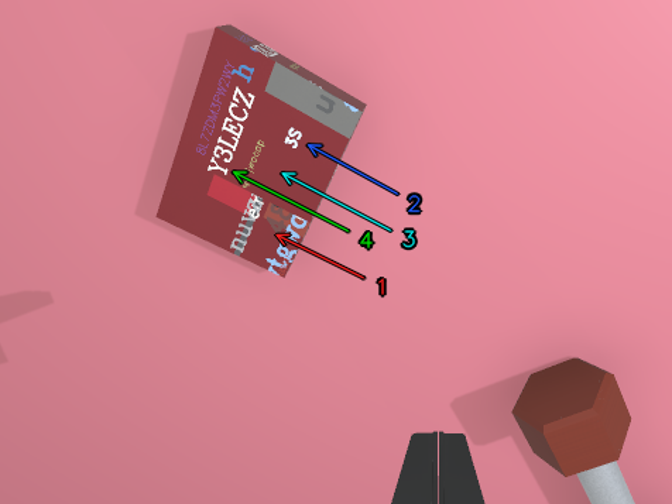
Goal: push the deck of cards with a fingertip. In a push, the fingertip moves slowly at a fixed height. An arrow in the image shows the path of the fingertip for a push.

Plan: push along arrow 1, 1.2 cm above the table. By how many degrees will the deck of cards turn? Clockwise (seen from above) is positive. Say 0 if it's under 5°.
14

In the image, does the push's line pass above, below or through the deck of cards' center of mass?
Below it

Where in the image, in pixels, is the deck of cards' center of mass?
[259, 161]

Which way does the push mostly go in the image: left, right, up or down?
left

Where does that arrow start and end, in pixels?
From [363, 277] to [276, 234]
